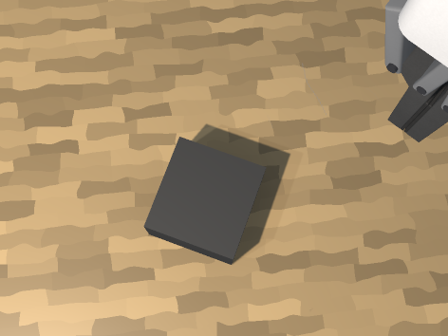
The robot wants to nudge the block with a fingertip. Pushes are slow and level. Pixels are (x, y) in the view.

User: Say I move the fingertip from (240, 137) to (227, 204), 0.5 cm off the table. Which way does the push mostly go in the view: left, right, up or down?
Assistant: down

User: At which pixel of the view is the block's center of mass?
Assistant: (206, 201)

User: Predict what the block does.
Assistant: It slides, and turns clockwise by about 25° (seen from above).
